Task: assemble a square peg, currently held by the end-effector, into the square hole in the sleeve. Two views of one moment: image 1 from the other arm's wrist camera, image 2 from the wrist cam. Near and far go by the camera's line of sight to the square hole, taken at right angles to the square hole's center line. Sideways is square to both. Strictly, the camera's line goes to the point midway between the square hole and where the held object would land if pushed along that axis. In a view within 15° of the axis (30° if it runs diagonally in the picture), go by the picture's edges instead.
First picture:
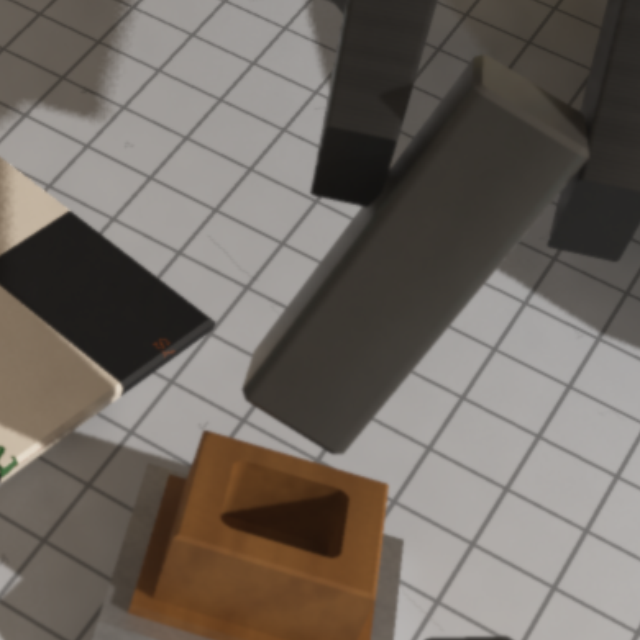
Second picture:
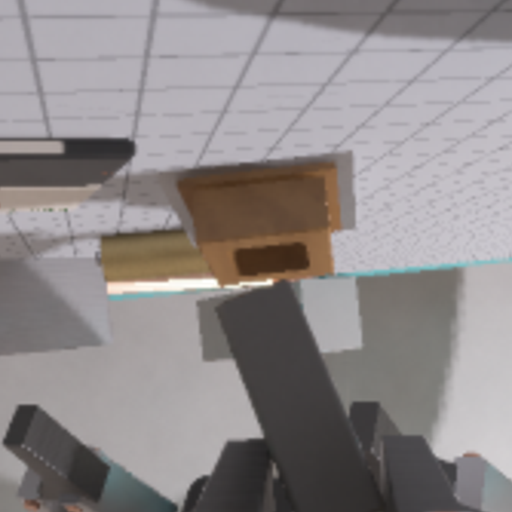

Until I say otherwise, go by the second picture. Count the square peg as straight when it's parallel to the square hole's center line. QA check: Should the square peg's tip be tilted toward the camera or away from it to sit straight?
The tip should be tilted 7.0° toward the camera.
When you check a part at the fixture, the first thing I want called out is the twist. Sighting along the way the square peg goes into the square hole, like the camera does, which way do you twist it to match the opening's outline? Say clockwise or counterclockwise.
counterclockwise
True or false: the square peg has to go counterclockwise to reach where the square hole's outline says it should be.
True.
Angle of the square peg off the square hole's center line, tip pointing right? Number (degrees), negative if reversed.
-15.9
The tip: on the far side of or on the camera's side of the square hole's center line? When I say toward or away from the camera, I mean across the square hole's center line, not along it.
Camera's side
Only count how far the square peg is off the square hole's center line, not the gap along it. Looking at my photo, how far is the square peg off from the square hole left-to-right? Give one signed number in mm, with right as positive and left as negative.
-2.9 mm
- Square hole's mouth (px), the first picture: (285, 507)
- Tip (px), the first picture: (294, 404)
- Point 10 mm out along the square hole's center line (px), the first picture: (315, 432)
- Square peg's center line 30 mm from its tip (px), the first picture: (479, 170)
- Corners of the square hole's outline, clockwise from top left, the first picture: (235, 457), (350, 492), (340, 561), (218, 524)
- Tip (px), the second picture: (255, 305)
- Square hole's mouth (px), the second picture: (269, 260)
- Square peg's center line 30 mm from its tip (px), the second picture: (326, 481)
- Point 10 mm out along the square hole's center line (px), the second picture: (274, 318)
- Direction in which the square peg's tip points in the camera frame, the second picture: [-0.37, -0.87, 0.32]
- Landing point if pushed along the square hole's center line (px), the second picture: (250, 250)
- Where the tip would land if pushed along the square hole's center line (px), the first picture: (268, 473)
